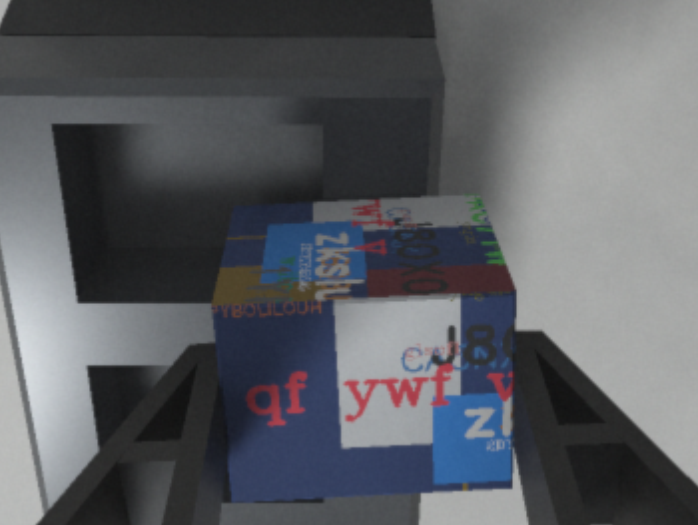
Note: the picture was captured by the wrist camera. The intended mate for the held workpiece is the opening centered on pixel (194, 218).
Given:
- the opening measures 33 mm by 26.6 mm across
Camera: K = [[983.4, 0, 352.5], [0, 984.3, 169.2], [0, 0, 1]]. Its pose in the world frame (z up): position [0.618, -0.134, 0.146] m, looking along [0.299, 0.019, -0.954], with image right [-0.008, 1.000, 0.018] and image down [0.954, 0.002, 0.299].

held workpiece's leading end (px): [360, 285]
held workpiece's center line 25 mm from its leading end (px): [368, 394]
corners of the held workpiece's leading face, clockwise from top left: [234, 204], [479, 193], [478, 360], [249, 372]
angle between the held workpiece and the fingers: 9°
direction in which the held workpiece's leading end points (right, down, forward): [-0.02, -0.35, 0.94]
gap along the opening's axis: 2.8 mm
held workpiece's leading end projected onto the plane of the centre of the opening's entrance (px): [360, 273]
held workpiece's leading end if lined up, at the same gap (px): [191, 229]
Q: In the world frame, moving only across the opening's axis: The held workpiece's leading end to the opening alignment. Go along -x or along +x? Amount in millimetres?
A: -x, 8.4 mm
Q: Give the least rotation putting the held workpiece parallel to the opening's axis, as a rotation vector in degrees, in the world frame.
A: [0, 7, 0]
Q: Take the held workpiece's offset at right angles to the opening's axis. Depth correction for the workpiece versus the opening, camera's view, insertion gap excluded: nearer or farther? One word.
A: nearer
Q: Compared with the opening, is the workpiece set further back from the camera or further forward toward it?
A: Further back
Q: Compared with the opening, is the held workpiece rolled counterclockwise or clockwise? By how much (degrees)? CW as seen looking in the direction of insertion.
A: counterclockwise, 3°
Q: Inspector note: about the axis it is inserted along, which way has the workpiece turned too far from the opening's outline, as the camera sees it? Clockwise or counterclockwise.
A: counterclockwise
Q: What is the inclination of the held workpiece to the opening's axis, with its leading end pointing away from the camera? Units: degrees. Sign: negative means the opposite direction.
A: 7
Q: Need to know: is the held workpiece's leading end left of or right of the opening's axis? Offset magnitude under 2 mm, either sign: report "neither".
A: right
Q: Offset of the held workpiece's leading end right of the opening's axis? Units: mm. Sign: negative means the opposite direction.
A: 22.1
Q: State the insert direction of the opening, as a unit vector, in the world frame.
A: [-0.18, 0.00, -0.98]
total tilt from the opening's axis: 7°
